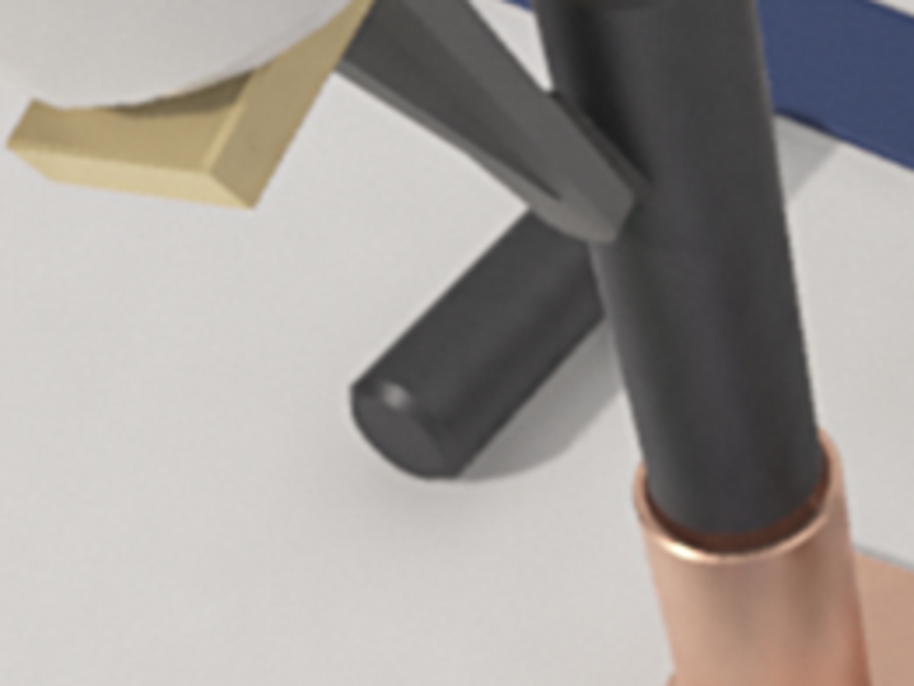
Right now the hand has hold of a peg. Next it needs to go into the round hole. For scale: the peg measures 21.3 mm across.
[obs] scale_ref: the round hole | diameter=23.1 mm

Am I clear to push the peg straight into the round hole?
Yes. It's lined up and straight, so guide it straight in.

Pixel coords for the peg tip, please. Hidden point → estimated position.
[737, 476]

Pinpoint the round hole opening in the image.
[737, 477]

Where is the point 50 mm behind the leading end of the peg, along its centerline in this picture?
[676, 166]

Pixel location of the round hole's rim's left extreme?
[642, 495]

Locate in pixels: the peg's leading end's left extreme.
[666, 489]

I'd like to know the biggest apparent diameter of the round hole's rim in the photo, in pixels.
191 px

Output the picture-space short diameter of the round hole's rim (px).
141 px

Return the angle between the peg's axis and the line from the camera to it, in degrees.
41 degrees

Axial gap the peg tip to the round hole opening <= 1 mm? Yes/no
Yes

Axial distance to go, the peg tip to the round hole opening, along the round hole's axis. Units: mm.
0.2 mm

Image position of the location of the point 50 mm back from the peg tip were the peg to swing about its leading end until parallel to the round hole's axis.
[678, 165]

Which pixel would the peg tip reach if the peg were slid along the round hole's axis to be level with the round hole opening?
[737, 477]

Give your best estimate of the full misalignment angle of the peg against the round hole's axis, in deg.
0 degrees
